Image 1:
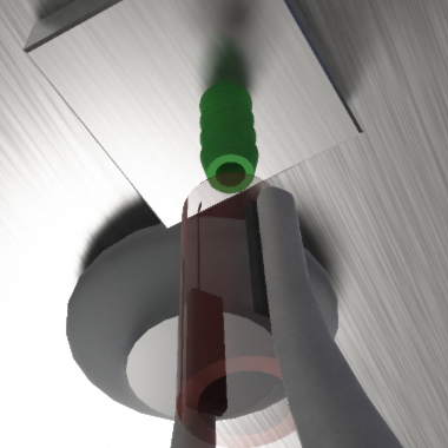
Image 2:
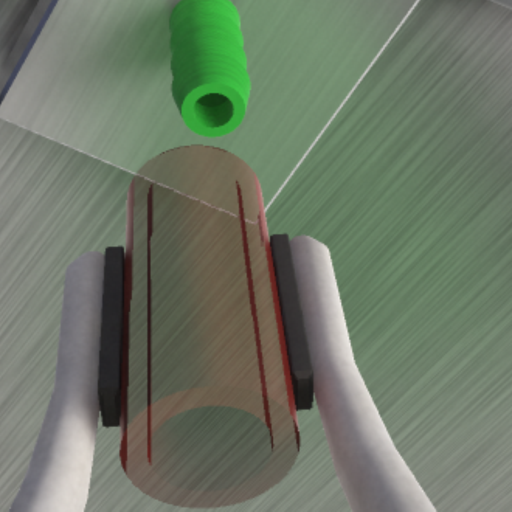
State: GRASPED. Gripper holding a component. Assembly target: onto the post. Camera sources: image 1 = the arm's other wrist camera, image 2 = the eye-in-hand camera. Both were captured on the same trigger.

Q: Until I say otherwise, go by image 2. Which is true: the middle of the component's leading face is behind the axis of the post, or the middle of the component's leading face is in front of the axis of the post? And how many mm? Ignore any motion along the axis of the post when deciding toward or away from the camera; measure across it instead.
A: 1.8 mm behind
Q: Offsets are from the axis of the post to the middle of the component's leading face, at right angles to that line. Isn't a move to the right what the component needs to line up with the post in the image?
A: Yes
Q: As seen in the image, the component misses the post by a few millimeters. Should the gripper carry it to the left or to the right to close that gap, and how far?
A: To the right, 3.1 mm
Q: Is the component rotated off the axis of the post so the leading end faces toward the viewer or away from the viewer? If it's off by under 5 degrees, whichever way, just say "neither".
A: neither
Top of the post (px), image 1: [230, 174]
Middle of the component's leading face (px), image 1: [233, 213]
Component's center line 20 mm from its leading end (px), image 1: [239, 308]
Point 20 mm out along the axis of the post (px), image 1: [235, 251]
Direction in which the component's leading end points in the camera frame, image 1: [-0.10, -0.51, 0.85]
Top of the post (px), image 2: [213, 110]
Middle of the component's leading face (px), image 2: [194, 199]
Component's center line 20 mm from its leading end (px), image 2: [202, 324]
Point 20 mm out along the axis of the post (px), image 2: [223, 207]
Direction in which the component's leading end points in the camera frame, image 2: [-0.10, -0.51, 0.85]
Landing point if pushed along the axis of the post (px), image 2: [189, 124]
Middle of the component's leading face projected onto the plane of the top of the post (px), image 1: [229, 156]
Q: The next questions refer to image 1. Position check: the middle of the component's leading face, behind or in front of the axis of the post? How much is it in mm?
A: 3.6 mm in front
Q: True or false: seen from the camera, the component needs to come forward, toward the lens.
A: False
